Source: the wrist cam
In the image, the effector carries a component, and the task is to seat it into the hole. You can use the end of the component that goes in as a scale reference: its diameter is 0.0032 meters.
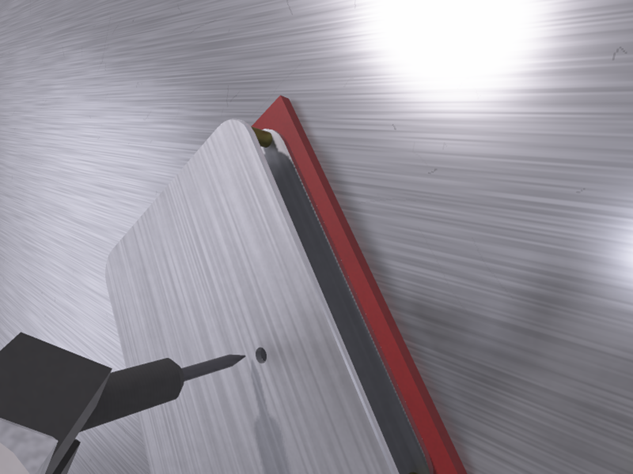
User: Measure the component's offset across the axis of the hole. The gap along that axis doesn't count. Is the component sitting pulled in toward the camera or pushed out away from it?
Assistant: Pushed out away from the camera, 4.0 mm.
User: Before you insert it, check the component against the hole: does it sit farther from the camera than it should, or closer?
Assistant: Farther
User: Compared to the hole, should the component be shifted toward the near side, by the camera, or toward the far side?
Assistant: Toward the near side, 4.0 mm.
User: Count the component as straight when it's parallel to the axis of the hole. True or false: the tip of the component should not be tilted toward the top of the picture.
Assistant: True
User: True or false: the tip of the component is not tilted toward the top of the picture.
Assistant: False
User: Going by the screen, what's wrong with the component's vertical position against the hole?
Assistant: It's high
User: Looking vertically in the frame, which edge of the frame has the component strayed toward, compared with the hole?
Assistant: The top edge
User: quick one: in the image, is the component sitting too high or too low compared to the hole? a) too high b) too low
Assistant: a
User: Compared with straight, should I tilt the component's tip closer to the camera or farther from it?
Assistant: Farther from the camera.
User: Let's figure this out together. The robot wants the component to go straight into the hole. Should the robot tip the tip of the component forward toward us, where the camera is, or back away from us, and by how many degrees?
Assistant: Back away from us, 5 degrees.
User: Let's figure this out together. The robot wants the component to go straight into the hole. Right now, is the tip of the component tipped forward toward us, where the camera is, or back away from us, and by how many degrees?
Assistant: Forward toward us, 5 degrees.
